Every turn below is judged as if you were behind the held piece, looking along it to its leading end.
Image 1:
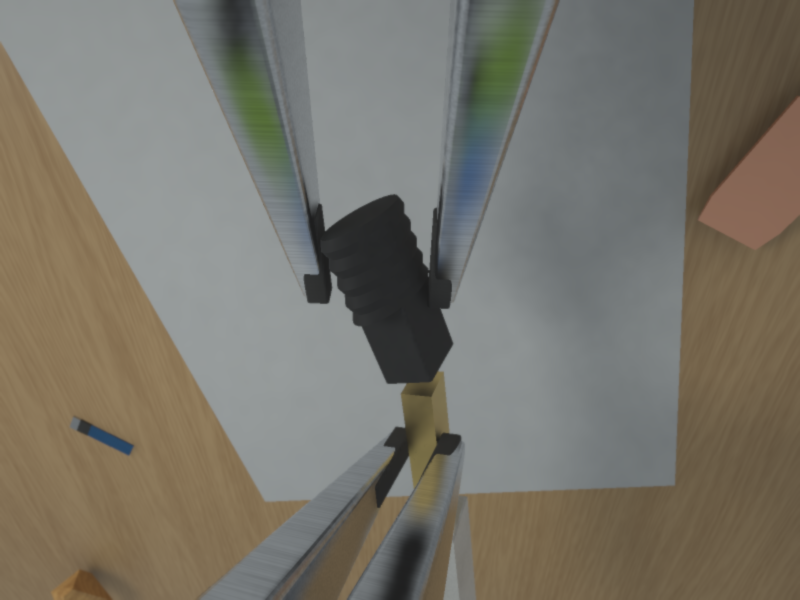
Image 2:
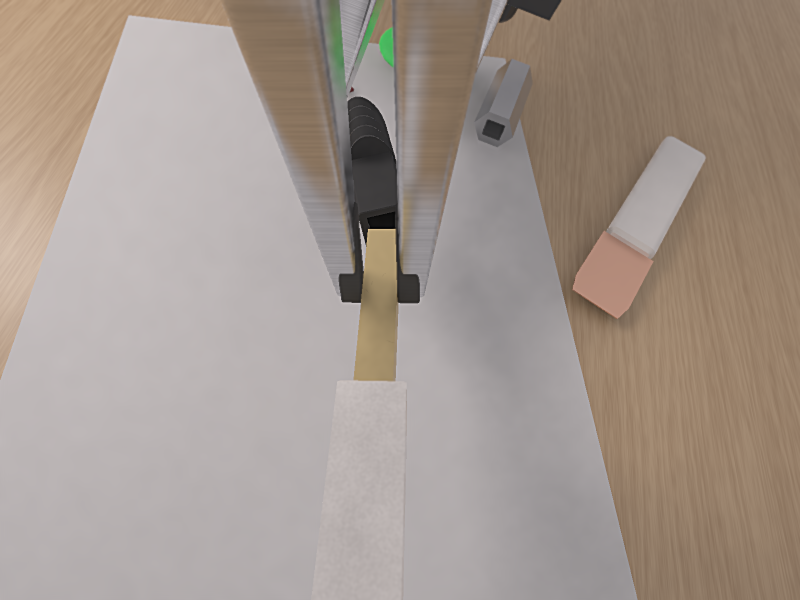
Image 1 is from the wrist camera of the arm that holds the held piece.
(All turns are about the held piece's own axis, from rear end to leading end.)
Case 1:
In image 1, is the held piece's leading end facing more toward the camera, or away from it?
away

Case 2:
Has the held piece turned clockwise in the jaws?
yes
